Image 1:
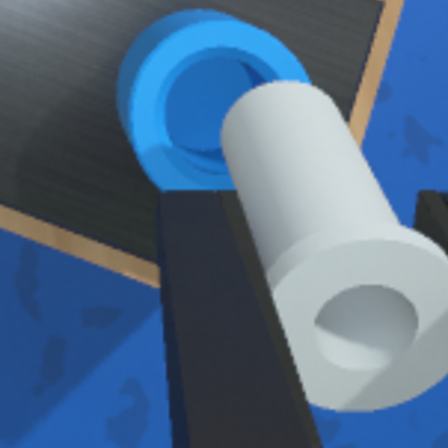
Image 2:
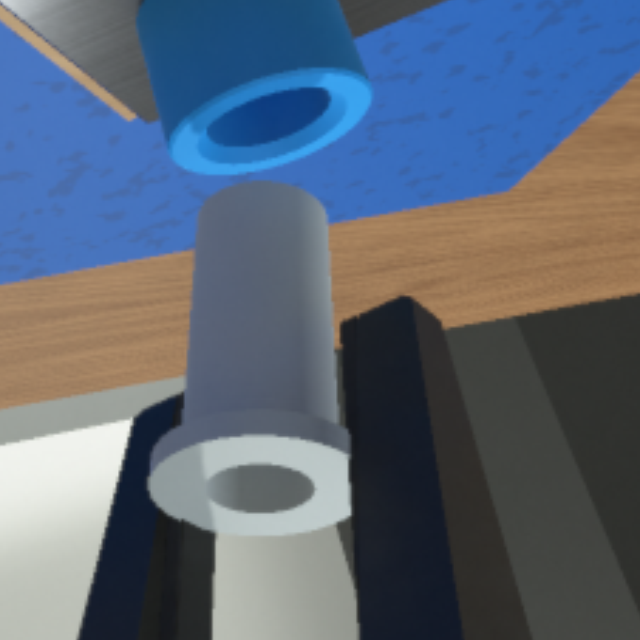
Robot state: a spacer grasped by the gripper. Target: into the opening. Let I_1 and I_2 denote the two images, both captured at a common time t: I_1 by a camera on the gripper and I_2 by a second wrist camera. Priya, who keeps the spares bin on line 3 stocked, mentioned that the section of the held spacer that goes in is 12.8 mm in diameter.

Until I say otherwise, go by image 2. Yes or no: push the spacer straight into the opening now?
No. Swing the spacer's back end 13° to the right and 21° further from the camera, pivoting on its tip. Move the spacer 4 mm to the right and 2 mm nearer to the camera. Then push it straight in.
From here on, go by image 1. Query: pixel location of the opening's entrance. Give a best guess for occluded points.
(223, 117)
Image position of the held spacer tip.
(281, 134)
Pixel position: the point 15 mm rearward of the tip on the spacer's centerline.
(325, 236)
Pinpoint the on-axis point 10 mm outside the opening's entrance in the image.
(242, 136)
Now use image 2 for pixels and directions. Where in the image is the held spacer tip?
(262, 223)
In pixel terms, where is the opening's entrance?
(273, 127)
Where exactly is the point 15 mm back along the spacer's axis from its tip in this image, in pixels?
(261, 365)
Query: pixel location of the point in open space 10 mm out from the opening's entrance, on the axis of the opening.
(303, 220)
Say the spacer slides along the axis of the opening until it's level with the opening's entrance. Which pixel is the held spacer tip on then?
(239, 147)
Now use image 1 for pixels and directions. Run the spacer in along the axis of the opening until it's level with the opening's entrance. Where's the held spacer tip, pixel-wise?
(262, 119)
